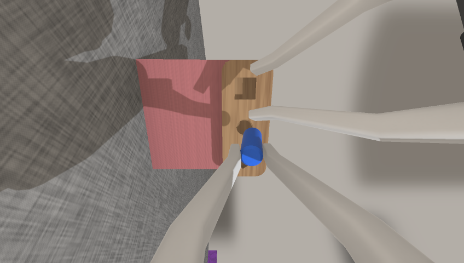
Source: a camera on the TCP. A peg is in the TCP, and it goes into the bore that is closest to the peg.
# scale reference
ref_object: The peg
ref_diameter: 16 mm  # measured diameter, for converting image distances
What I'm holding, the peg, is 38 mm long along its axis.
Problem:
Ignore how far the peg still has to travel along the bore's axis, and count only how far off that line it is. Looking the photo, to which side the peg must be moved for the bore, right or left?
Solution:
Left
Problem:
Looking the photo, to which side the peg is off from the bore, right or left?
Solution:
Right
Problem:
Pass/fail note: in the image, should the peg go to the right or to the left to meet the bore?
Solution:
To the left
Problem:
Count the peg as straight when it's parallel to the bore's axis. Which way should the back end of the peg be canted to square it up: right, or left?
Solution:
It should be canted right.
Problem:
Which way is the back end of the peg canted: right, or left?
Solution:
It's canted left.
